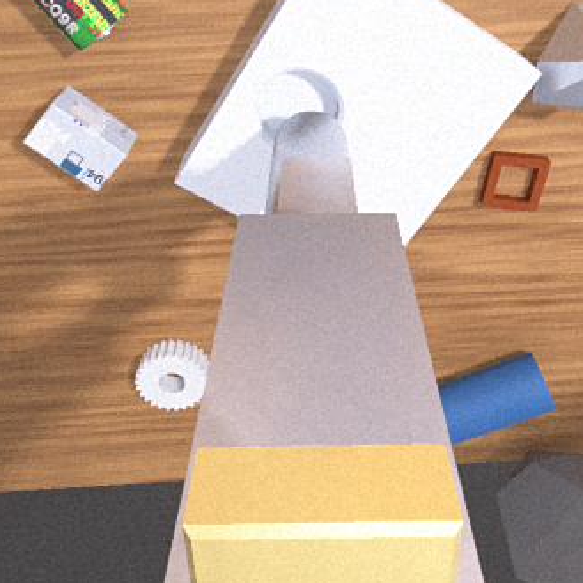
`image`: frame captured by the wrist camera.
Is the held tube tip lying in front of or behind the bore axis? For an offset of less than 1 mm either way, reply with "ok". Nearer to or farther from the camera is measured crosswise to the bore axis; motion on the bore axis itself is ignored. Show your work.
Tip at [310, 145], bore at [298, 112]
Gap along the axis ≈ 8.3 mm
Pushed straight in, it lands at [310, 135]
Its miss has a component of 24.2 px away from the viewer
Scale that way ≈ 2.77 px/mm
Offset = 24.2 / 2.77 = 8.7 mm
Answer: behind

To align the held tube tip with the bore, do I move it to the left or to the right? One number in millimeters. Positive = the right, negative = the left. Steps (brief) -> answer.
Tip at [310, 145], bore at [298, 112]
Gap along the axis ≈ 8.3 mm
Pushed straight in, it lands at [310, 135]
Its miss has a component of 10.0 px to the right
Scale that way ≈ 2.97 px/mm
Offset = 10.0 / 2.97 = 3.4 mm
Answer: -3.4

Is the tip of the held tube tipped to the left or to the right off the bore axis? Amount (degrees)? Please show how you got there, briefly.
Tip at [310, 145]
10 mm back along its center line: [310, 157]
If it were straight, that would be at [312, 158]
The difference has a component of 1.1 px to the left
At about 3.18 px/mm, that's 1.1 / 3.18 = 0.3 mm
Its back end leans asin(0.3 / 10) = 2° that way, so its tip points to the right
Answer: right, 2°

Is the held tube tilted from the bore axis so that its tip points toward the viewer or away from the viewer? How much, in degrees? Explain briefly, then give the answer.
Tip at [310, 145]
10 mm back along its center line: [310, 157]
If it were straight, that would be at [312, 158]
The difference has a component of 0.3 px toward the viewer
At about 2.89 px/mm, that's 0.3 / 2.89 = 0.1 mm
Its back end leans asin(0.1 / 10) = 1° that way, so its tip points away from the viewer
Answer: away, 1°
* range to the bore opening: 22.4 cm
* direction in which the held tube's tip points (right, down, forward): [0.00, -0.42, 0.91]
